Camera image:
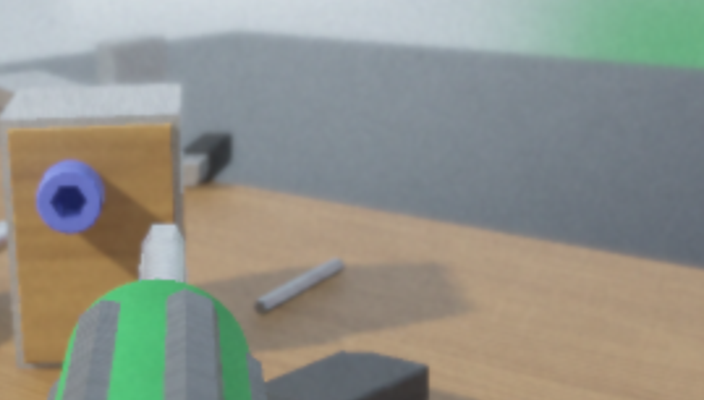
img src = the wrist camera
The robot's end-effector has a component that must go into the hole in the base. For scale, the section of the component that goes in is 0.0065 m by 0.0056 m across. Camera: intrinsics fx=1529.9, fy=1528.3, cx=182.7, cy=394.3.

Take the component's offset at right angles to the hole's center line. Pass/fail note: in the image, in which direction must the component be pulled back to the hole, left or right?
Left

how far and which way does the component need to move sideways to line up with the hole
18 mm left

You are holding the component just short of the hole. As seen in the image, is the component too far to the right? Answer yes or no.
Yes

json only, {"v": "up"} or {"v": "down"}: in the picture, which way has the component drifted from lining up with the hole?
{"v": "up"}

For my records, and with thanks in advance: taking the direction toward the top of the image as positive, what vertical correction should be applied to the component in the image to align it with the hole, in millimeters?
-5 mm

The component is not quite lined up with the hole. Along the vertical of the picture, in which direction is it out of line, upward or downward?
Upward
